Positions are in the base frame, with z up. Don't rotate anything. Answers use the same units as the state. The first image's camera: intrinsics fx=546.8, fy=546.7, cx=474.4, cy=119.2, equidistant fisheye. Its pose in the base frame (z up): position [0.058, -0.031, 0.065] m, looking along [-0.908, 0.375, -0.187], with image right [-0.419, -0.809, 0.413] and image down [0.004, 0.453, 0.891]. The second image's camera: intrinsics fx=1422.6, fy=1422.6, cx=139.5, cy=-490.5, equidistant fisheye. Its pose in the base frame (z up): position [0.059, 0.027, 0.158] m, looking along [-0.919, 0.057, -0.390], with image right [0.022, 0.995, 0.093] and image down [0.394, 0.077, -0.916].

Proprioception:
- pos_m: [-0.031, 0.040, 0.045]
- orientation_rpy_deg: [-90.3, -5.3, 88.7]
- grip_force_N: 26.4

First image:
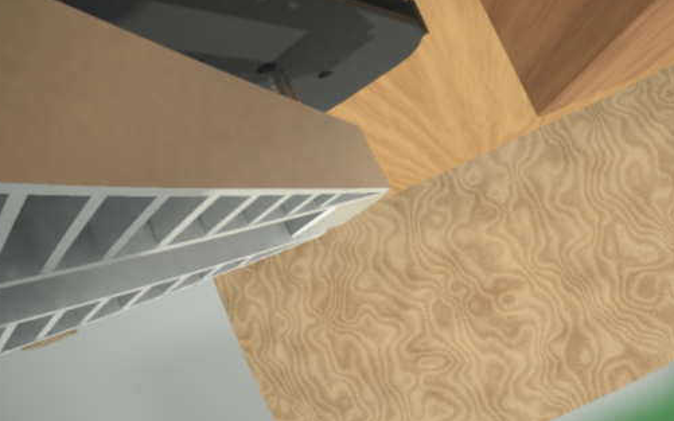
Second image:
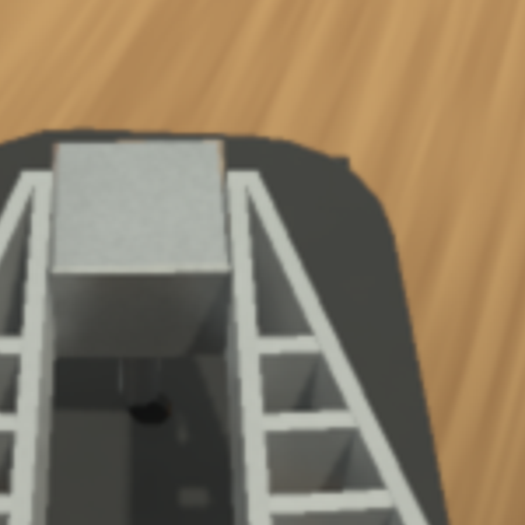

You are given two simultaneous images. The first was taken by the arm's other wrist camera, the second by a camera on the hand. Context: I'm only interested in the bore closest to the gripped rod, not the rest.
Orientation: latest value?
[-90.3, -5.3, 88.7]

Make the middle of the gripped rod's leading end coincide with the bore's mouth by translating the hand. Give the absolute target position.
[-0.030, 0.041, 0.043]

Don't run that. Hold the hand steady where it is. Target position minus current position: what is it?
[0.000, 0.000, 0.000]
